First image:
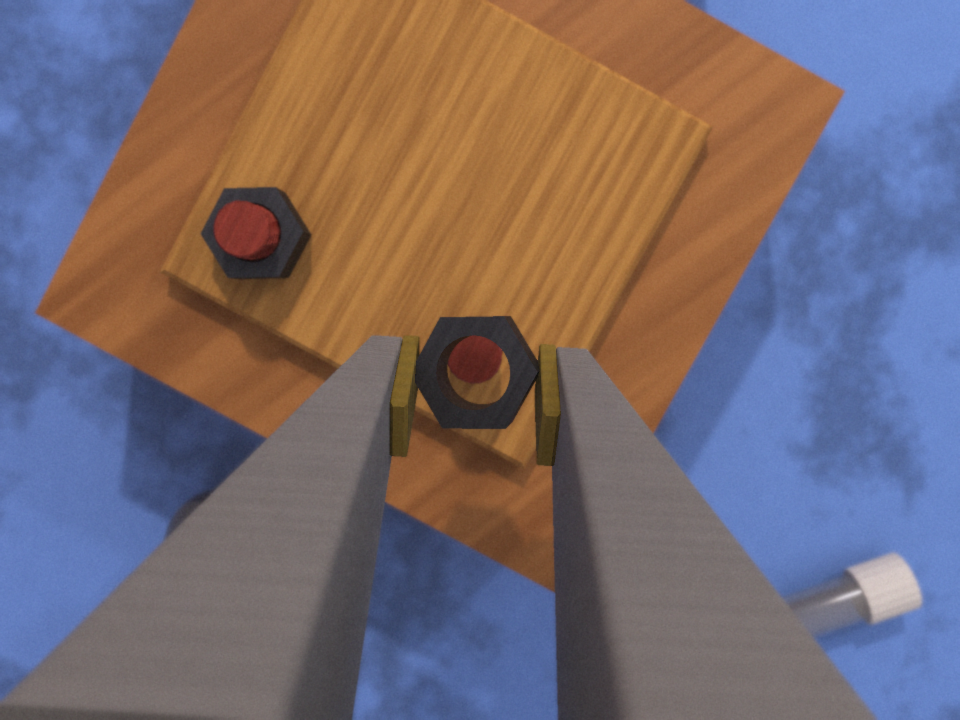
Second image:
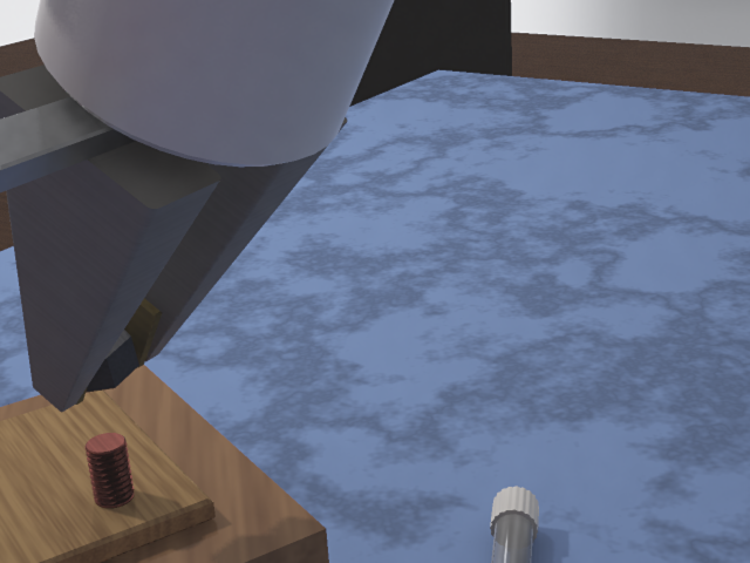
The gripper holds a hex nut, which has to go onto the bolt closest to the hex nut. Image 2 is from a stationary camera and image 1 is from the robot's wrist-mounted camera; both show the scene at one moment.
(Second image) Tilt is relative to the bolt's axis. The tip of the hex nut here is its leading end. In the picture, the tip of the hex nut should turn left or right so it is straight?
left

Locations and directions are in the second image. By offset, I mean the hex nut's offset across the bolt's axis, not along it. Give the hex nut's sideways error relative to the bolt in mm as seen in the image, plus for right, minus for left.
+1.6 mm

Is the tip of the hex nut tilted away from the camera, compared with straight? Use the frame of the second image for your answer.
Yes

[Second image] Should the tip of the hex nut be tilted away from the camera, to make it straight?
No
